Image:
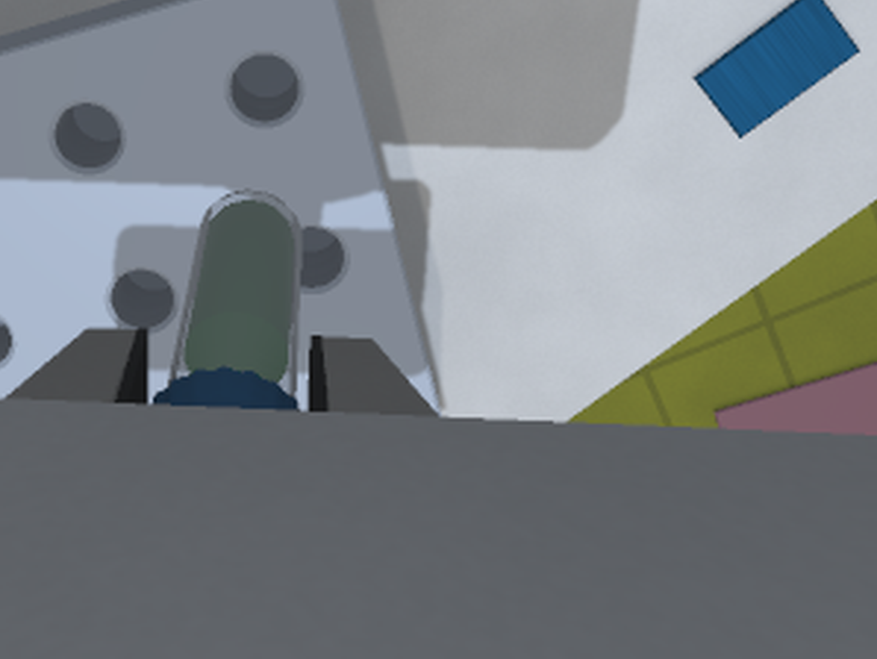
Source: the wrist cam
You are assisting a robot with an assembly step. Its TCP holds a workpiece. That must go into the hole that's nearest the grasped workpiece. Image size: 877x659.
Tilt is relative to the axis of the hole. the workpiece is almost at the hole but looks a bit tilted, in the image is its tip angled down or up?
its tip is angled up.
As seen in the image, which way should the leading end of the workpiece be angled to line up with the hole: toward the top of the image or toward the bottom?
bottom
